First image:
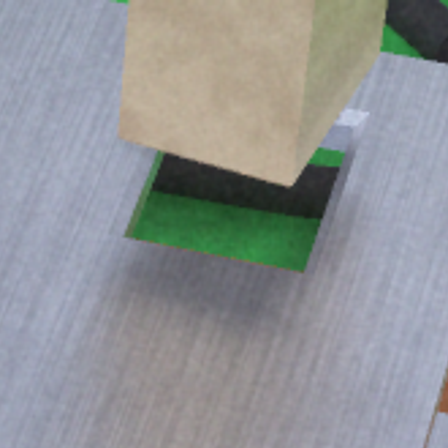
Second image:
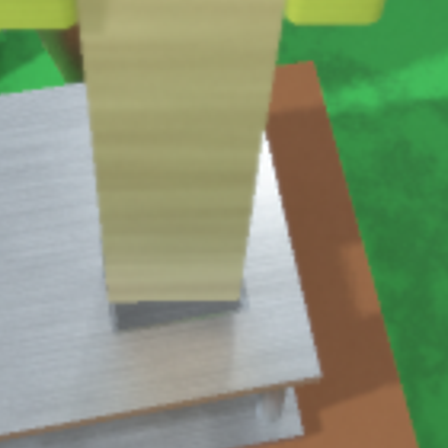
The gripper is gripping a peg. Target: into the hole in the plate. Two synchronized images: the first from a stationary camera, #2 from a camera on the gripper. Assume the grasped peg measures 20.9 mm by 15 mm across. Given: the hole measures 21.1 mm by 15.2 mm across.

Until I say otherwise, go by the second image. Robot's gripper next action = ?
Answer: Turn the peg 9 deg anticlockwise, as seen from its top. Then push it straight in.
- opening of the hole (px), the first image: [241, 172]
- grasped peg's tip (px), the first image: [249, 101]
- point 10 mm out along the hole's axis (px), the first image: [253, 70]
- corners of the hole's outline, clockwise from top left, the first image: [181, 84], [355, 117], [304, 265], [123, 229]
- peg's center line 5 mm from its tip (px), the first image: [256, 48]
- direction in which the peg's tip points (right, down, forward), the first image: [-0.02, 0.67, 0.74]
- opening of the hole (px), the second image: [173, 273]
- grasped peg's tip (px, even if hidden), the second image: [173, 258]
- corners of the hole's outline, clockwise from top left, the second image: [105, 242], [226, 222], [243, 306], [117, 328]
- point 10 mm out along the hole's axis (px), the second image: [172, 251]
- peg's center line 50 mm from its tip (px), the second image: [176, 103]
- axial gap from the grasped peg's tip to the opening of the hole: 7.0 mm
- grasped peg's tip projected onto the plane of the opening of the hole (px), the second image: [174, 273]
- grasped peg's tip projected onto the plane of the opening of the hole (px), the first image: [241, 171]
